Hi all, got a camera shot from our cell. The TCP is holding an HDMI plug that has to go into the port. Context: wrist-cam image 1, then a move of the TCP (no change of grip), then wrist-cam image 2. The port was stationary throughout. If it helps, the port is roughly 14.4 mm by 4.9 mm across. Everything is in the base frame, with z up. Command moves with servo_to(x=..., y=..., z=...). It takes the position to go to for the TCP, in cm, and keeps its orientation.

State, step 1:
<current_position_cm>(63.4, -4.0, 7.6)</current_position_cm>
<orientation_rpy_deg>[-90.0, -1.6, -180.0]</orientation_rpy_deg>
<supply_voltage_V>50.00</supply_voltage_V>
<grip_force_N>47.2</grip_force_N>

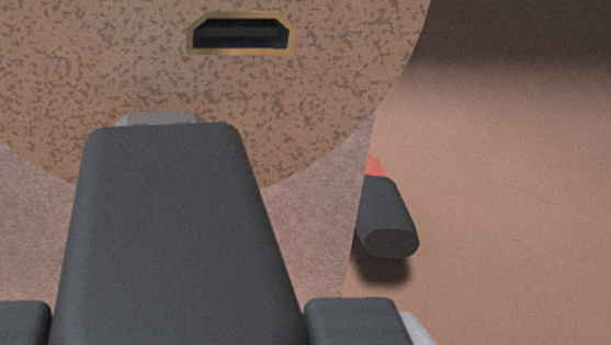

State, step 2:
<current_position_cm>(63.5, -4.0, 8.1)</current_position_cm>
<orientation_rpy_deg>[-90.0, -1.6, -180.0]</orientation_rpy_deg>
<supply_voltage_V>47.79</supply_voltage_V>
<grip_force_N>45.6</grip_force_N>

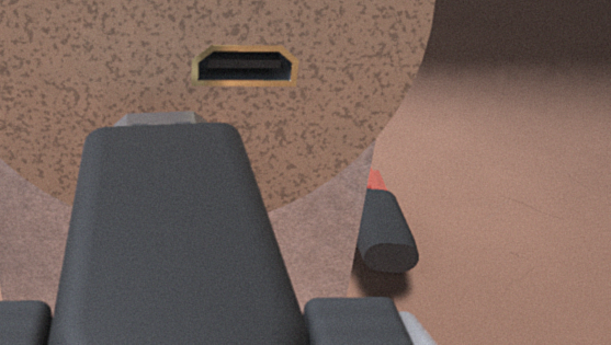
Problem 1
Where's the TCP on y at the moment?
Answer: -4.0 cm
